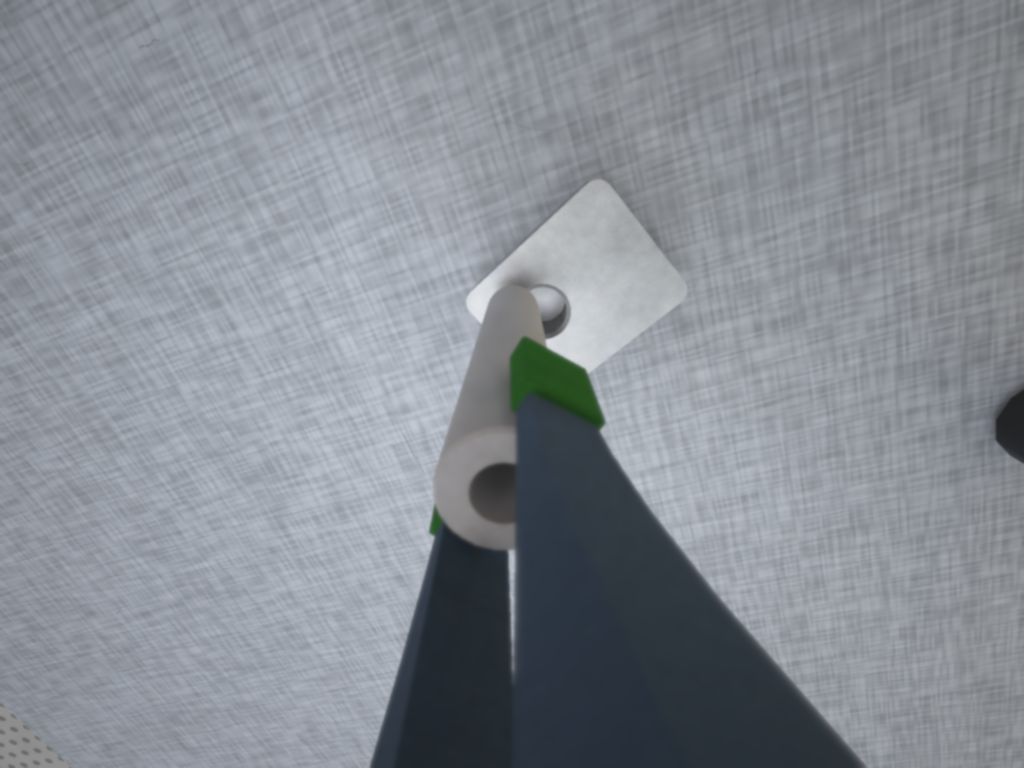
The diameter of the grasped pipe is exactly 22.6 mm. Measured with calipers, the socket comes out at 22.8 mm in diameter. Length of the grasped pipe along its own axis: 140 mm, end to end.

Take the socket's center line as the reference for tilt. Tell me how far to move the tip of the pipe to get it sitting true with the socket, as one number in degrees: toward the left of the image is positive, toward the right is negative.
-3.5°
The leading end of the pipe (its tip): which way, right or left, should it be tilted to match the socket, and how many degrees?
Right, 3.5°
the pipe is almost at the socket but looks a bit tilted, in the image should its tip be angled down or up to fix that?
its tip should be angled up.
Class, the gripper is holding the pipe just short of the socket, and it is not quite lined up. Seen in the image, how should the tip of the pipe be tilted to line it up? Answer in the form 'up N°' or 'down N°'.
up 2.6°
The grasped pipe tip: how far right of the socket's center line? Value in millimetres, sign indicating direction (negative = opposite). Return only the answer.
-13
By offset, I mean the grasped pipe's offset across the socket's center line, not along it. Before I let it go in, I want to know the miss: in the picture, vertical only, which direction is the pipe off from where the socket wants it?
Up
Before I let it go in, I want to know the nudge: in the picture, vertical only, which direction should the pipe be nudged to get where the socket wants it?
Down
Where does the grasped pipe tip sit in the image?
(512, 311)
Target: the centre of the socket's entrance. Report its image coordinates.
(542, 312)
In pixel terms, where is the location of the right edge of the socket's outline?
(566, 312)
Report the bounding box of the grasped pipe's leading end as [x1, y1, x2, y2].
[487, 285, 538, 336]
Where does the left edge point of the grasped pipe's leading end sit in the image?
(487, 311)
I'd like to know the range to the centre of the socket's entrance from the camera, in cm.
22.3 cm
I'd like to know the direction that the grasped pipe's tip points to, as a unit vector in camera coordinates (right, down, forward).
[0.01, -0.35, 0.94]
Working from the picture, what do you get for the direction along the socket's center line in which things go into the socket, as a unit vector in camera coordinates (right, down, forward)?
[0.07, -0.39, 0.92]
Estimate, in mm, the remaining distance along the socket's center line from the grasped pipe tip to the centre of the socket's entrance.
Unclear when looking along the axis: about 4 to 27 mm. A side view would settle it.
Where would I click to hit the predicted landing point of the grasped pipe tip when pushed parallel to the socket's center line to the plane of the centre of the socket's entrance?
(515, 303)
